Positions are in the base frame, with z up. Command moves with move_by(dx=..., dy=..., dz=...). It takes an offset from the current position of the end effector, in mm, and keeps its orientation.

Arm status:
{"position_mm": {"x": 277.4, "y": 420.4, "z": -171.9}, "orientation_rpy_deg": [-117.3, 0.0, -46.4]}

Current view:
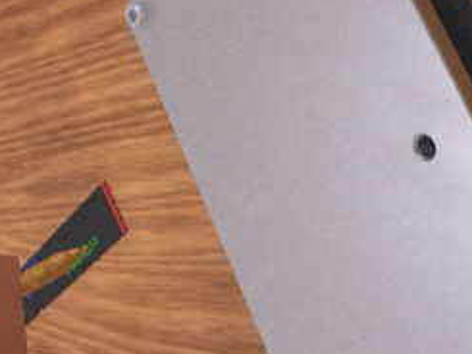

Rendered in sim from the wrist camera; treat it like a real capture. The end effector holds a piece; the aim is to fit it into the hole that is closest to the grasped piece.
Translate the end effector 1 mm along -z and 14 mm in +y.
move_by(dx=0.0, dy=14.0, dz=-1.0)
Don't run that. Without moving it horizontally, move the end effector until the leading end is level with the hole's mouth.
move_by(dx=0.0, dy=0.0, dz=-73.9)
